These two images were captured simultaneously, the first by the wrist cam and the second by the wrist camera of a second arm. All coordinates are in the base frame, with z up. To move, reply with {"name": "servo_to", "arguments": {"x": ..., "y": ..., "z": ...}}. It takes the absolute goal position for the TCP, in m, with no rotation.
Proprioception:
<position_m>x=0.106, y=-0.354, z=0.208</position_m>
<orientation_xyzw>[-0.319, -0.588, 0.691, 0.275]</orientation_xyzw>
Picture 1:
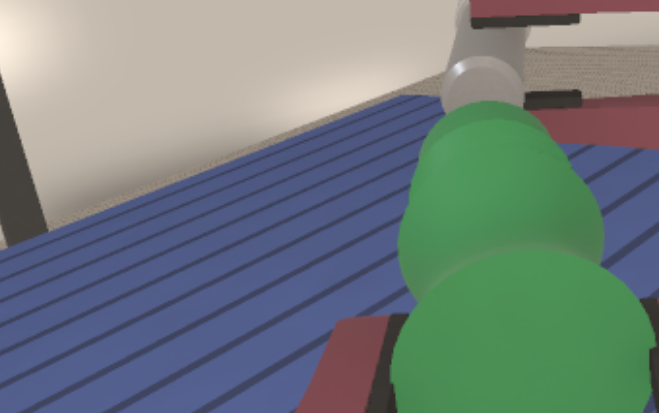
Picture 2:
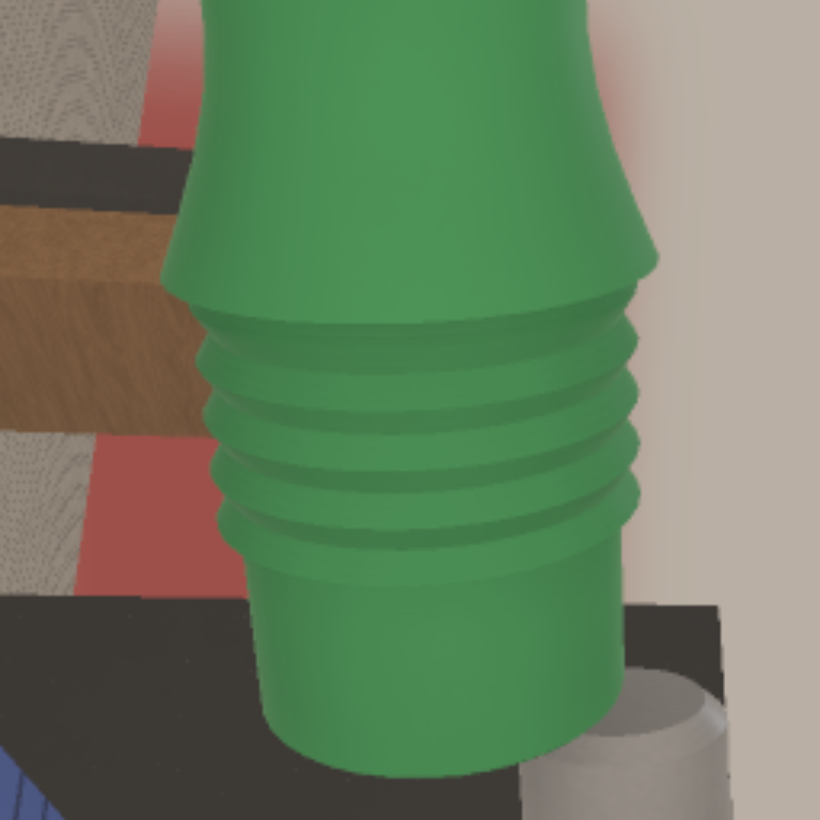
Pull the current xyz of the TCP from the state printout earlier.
x=0.106, y=-0.354, z=0.208
